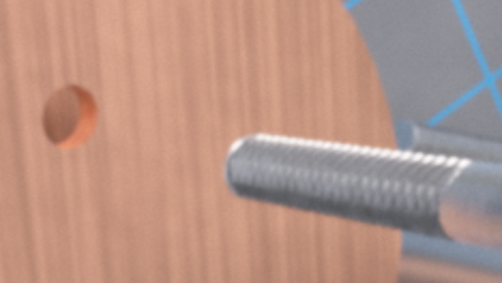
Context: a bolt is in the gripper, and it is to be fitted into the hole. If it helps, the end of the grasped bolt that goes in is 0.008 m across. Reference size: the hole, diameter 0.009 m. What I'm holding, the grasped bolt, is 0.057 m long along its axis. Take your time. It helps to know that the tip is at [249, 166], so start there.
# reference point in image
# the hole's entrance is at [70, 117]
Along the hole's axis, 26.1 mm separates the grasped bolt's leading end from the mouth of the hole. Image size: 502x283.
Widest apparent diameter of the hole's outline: 65 px
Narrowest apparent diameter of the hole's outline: 55 px
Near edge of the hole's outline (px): [42, 112]
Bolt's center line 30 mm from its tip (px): [477, 203]
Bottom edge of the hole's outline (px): [63, 148]
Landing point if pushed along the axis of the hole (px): [114, 143]
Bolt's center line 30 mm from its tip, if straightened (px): [487, 207]

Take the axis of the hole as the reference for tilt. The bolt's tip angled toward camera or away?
away

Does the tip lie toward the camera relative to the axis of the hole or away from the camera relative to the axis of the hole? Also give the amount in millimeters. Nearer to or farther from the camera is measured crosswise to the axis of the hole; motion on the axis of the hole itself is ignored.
Away, 8.1 mm

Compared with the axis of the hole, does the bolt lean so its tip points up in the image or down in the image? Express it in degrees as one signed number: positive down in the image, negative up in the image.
0

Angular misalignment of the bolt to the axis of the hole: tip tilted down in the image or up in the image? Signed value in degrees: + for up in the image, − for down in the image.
0
